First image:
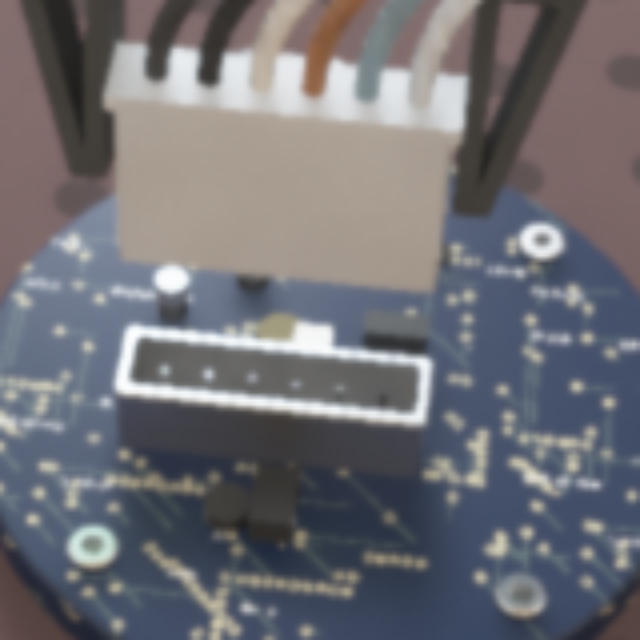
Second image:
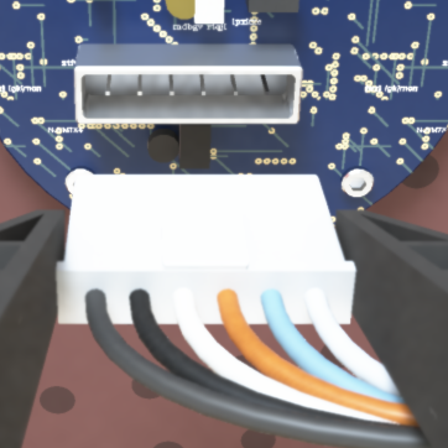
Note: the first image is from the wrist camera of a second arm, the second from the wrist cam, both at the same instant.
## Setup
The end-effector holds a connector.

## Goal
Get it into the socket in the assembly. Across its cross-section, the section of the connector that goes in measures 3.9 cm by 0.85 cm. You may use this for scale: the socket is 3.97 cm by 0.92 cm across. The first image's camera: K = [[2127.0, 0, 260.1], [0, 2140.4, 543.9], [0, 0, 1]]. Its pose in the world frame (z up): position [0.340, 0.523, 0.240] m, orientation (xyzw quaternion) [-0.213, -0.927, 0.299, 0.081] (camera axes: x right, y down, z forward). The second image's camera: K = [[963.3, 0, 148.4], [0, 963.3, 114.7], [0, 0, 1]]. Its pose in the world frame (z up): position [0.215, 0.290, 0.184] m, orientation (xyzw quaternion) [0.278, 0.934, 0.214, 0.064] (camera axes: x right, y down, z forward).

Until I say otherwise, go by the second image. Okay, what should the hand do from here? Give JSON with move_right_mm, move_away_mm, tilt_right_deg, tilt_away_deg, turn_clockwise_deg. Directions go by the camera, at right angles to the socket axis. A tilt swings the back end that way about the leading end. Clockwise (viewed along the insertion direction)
{"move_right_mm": 0.1, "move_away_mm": -4.8, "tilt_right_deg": 0, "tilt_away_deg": 0, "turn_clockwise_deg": 0}
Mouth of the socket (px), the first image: [274, 374]
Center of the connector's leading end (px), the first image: [279, 253]
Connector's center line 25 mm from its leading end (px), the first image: [286, 99]
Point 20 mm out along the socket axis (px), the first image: [279, 271]
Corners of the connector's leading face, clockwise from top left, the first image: [129, 212], [439, 244], [434, 295], [118, 262]
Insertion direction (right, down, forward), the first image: [-0.02, 0.59, 0.81]
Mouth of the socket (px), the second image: [187, 96]
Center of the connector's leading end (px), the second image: [196, 196]
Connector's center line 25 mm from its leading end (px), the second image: [204, 288]
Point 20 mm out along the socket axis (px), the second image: [192, 146]
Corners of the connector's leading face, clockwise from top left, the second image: [75, 173], [318, 173], [314, 219], [76, 219]
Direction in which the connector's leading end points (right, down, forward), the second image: [0.00, -0.44, 0.90]
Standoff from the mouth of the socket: 28 mm
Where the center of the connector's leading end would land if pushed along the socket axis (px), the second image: [189, 119]
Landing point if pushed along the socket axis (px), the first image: [273, 401]
